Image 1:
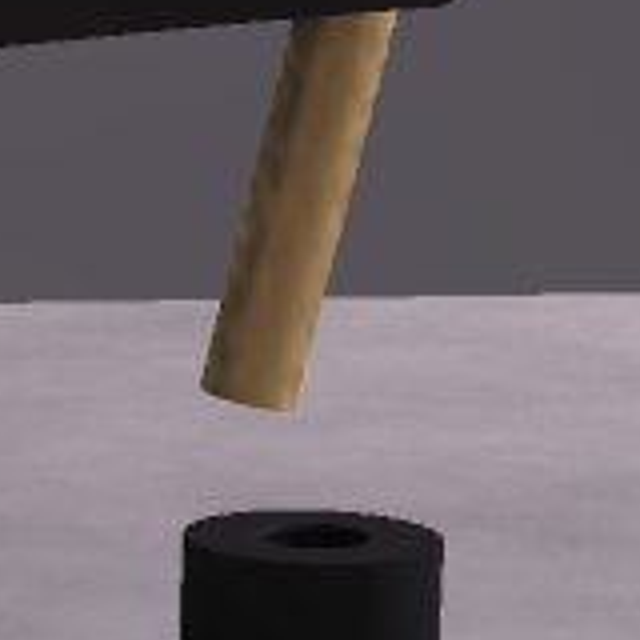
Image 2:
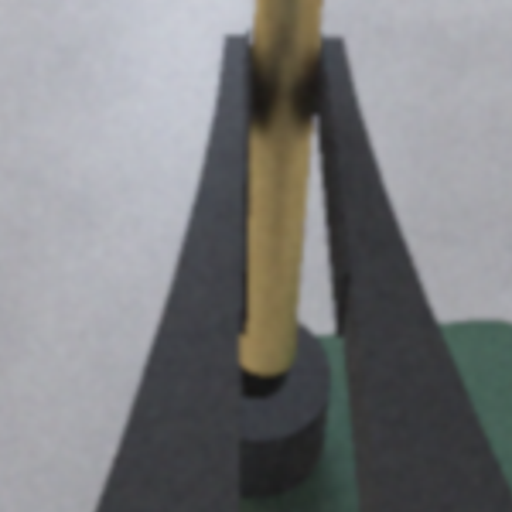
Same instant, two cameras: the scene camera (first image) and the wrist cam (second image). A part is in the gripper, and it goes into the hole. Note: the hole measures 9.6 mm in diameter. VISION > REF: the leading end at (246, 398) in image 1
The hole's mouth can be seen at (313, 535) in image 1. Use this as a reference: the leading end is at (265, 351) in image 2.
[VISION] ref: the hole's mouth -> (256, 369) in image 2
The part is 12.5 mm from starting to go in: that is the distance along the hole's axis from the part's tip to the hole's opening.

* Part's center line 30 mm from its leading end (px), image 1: (334, 56)
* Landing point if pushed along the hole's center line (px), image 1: (241, 539)

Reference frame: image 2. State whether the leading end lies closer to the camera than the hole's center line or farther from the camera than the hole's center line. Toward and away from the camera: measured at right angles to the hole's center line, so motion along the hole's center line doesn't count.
Closer

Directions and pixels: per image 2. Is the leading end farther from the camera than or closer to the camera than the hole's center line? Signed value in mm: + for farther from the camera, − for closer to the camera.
-6.6
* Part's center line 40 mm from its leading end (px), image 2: (283, 83)
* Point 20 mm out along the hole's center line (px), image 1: (321, 308)

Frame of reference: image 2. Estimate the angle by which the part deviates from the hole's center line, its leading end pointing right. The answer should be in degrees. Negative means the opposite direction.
-1
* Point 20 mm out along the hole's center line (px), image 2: (259, 275)

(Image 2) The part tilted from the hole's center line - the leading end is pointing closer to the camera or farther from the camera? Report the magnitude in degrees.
Closer, 12°

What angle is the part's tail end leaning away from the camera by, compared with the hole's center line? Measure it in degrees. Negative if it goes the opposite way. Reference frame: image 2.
12
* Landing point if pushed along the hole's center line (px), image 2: (262, 409)

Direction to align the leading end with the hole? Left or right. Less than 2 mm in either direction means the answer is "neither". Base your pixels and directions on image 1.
Right

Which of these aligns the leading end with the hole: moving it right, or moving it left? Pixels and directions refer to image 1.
Right
